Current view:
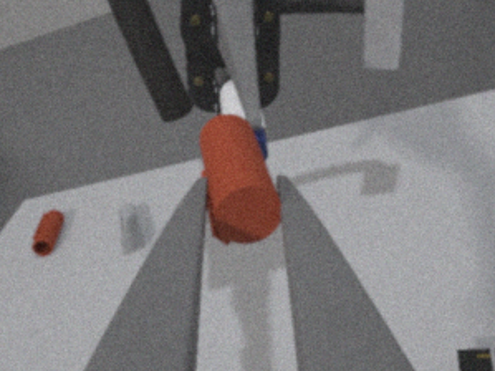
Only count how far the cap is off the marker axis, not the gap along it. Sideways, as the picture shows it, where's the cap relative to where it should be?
Too far left
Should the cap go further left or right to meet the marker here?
right
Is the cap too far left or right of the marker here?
left
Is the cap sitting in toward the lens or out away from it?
in
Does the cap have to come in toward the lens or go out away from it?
out
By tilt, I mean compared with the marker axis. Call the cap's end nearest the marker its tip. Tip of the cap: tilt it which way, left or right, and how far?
4.0° to the right
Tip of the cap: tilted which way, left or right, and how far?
4.0° to the left
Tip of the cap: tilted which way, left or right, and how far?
4.0° to the left
